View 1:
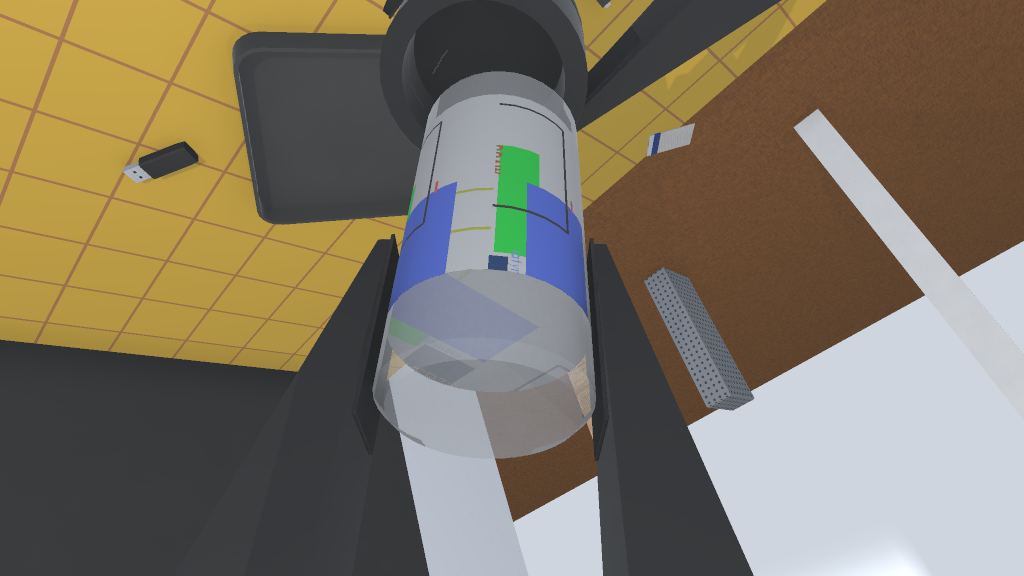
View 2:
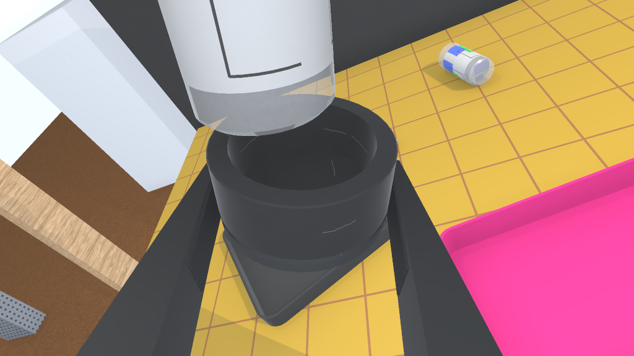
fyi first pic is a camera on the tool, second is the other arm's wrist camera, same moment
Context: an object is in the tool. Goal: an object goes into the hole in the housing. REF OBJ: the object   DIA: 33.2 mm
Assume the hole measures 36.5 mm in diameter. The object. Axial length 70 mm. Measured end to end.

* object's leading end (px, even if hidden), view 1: (501, 135)
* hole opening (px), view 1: (483, 86)
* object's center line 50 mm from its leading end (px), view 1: (490, 311)
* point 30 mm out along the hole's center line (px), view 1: (470, 154)
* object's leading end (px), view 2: (266, 104)
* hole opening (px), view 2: (302, 139)
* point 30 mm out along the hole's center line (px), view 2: (298, 12)
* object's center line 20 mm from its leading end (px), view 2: (250, 16)
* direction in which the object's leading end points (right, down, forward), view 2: [0.09, 0.80, 0.60]
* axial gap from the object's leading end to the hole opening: 8.0 mm
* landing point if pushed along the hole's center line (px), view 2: (269, 132)
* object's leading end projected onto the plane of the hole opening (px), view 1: (503, 118)

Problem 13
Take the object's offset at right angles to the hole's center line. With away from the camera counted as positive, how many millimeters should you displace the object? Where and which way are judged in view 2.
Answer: -3.9 mm

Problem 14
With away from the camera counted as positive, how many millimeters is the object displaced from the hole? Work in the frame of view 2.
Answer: 3.9 mm

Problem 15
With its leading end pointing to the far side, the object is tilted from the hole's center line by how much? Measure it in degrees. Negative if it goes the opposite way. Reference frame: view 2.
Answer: -5

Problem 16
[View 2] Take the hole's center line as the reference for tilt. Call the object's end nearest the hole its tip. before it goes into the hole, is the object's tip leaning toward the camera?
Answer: yes

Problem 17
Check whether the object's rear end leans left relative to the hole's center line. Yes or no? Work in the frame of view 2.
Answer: yes

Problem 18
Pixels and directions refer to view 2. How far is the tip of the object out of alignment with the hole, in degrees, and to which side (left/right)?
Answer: 5 degrees, right
